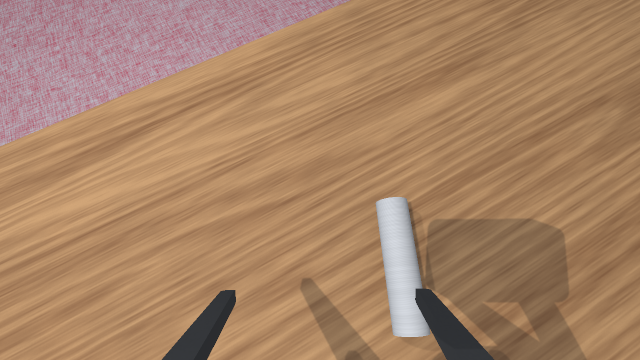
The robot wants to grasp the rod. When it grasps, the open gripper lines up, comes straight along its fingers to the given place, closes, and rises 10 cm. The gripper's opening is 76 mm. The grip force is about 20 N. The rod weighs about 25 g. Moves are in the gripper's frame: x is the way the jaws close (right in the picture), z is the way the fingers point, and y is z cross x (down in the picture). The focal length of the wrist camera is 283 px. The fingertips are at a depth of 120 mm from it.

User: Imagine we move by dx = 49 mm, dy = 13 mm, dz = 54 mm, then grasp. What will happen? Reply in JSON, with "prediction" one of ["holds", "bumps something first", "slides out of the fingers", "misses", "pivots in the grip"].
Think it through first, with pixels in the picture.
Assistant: Open fingertips: (343, 264) and (466, 263)
Their height above the table: 14 mm
Way in: clear.
The fingers overlap it by 10 mm from their tips.
Width at the pads: 20 mm
Once gripped, the pads press on it about 15° from head-on.
Weight: about 25 g
Center of mass: (400, 262)
The pads can hold that.
Answer: {"prediction": "holds"}

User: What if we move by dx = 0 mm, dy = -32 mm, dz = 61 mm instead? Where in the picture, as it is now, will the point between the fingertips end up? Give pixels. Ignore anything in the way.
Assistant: (323, 192)

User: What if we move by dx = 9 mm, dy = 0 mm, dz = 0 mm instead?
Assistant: (345, 294)

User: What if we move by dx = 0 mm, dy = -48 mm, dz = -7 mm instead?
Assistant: (323, 187)

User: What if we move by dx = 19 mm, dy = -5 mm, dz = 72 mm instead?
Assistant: (352, 227)
